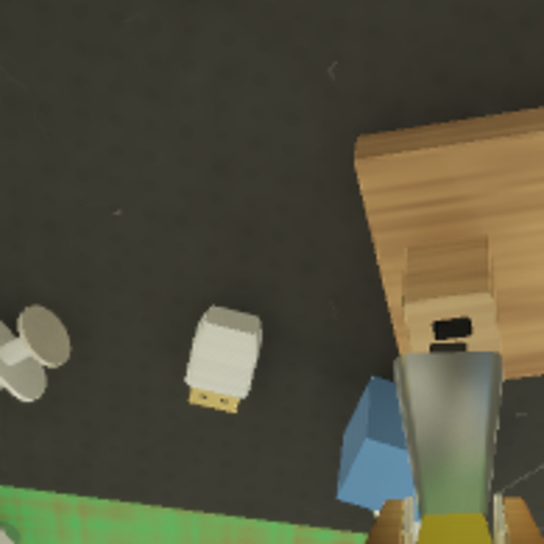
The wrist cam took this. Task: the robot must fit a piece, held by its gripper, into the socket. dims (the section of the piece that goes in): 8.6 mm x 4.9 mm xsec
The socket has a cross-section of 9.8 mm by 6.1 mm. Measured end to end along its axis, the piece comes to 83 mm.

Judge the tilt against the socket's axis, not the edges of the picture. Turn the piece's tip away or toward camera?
away

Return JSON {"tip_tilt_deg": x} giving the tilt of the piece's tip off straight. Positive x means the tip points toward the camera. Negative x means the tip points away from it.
{"tip_tilt_deg": 5}

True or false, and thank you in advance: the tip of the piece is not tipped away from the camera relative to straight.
True

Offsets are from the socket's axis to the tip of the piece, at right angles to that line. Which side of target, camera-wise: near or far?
Near.
